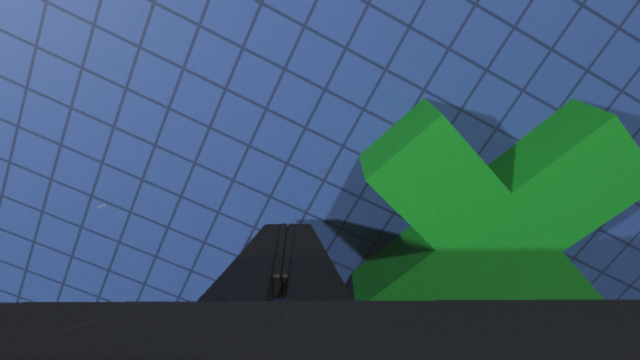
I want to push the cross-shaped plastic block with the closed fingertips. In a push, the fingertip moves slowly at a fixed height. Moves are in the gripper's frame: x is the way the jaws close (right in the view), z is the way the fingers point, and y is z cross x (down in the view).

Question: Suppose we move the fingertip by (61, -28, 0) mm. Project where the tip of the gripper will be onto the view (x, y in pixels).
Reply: (500, 148)

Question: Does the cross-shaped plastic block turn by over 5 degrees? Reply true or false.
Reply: true
